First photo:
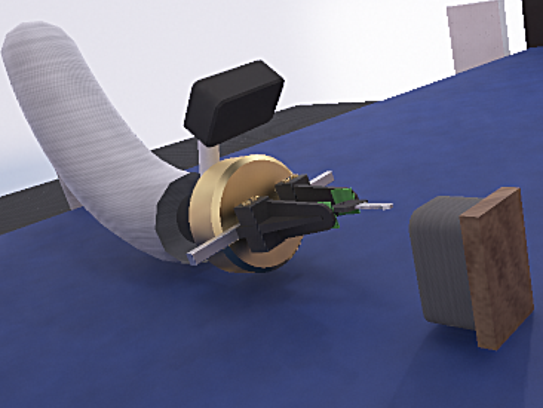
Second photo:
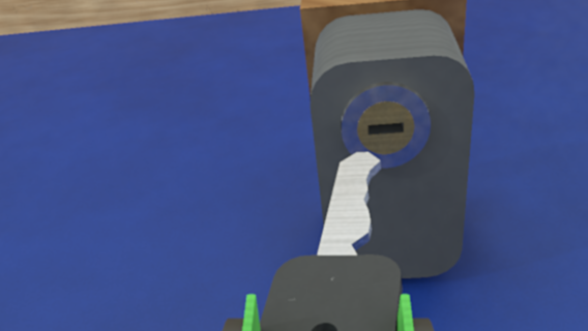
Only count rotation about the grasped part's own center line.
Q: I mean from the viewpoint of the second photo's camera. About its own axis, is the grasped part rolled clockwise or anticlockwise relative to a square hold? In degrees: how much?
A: Anticlockwise, 9.6°
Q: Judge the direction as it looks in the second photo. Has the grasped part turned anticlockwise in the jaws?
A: Yes
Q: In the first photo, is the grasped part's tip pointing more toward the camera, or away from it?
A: Toward
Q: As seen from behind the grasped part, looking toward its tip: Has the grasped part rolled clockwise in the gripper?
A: No
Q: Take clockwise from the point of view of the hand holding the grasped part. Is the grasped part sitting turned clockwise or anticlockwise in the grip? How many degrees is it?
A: Anticlockwise, 9.6°
